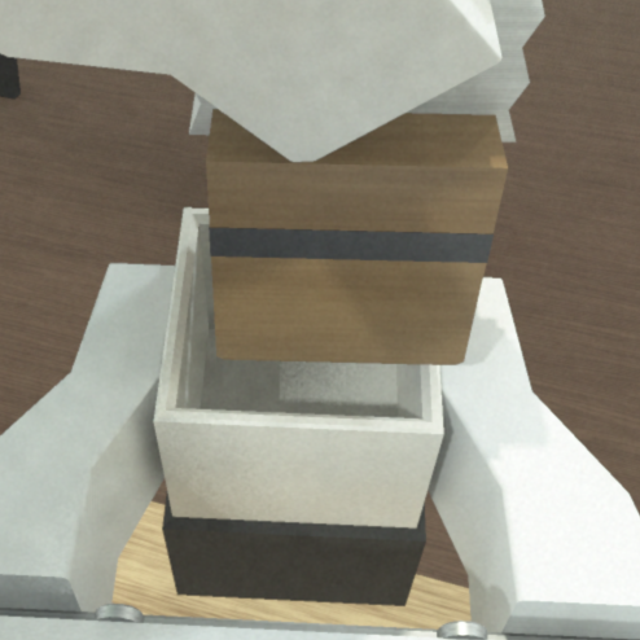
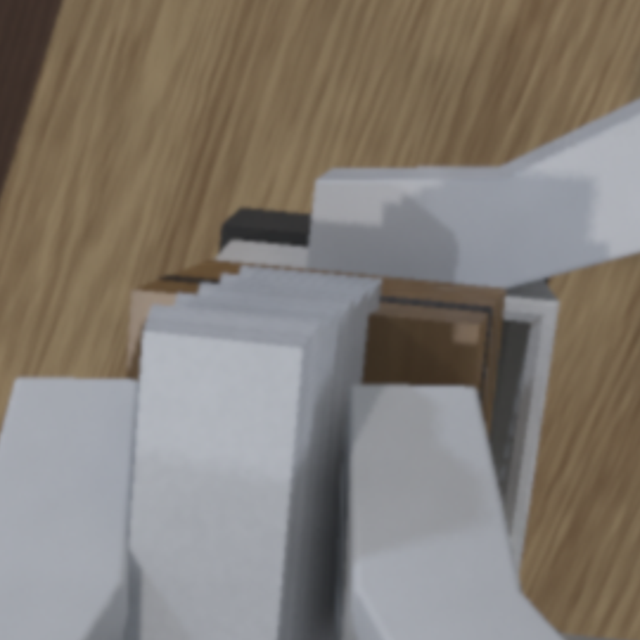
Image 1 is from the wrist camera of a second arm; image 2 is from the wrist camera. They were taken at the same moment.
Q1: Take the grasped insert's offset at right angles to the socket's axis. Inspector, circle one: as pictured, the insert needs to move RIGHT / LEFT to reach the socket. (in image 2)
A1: Right
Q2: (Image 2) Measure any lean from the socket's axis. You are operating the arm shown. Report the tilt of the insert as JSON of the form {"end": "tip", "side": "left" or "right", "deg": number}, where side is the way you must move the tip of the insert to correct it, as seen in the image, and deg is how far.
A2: {"end": "tip", "side": "left", "deg": 8}
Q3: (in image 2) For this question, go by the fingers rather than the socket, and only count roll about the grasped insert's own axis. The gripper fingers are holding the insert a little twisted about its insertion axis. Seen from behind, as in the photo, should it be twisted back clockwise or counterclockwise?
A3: Counterclockwise
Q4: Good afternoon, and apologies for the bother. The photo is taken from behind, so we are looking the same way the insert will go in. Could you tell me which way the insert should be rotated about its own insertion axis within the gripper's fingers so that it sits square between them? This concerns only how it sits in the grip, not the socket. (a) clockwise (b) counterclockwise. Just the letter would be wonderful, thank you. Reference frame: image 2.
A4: b
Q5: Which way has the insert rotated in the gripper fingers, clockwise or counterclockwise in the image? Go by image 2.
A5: Clockwise
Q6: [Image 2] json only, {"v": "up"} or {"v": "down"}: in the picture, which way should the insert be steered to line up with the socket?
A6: {"v": "down"}
